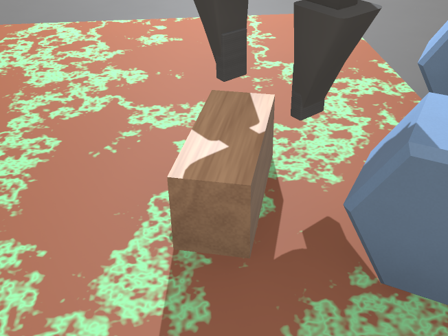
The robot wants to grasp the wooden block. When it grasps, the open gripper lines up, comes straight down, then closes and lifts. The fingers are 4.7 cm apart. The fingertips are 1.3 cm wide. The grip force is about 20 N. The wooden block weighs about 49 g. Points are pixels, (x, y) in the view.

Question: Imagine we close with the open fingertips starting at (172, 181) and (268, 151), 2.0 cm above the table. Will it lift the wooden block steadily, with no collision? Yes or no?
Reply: No
